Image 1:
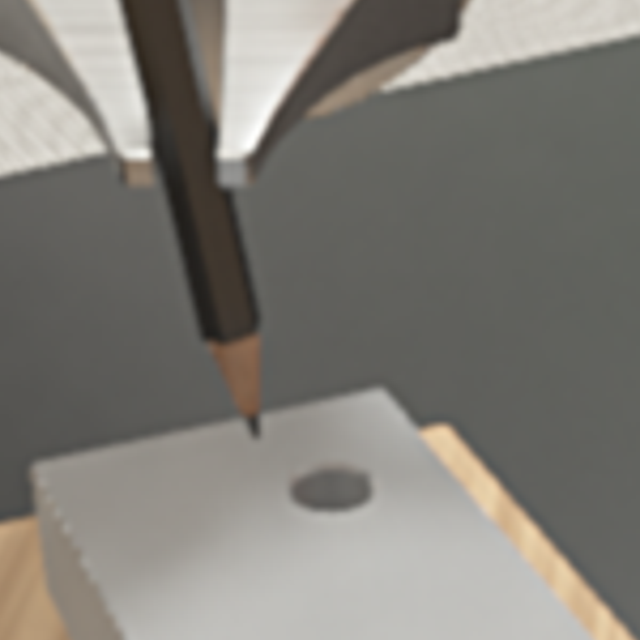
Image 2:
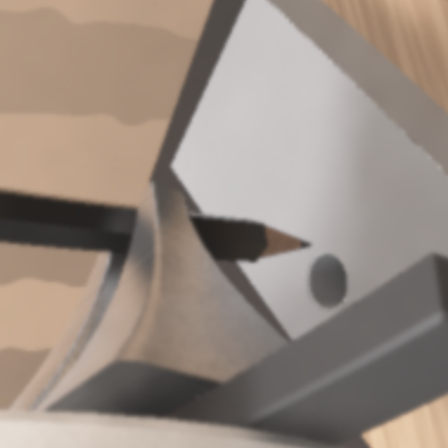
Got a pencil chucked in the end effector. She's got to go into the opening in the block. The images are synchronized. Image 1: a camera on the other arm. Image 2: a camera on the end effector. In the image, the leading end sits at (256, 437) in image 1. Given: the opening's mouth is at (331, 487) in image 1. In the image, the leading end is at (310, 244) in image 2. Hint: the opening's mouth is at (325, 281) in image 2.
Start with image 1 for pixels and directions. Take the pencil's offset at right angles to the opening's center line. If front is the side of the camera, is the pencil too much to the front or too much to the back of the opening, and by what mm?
Too much to the front, 4 mm.

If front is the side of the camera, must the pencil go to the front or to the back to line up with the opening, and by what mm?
To the back, 4 mm.

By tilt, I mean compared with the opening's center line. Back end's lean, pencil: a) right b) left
b

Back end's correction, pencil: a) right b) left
a

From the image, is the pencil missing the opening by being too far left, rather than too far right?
Yes
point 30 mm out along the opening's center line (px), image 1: (328, 287)
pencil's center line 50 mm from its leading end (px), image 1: (171, 73)
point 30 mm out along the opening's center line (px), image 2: (204, 289)
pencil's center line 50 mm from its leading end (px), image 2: (95, 225)
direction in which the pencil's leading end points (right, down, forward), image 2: [0.69, 0.23, 0.68]
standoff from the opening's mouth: 10 mm
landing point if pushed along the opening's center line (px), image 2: (349, 243)
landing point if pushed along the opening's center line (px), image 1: (259, 503)

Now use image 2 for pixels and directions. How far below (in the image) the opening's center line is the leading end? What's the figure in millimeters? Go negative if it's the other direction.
-7
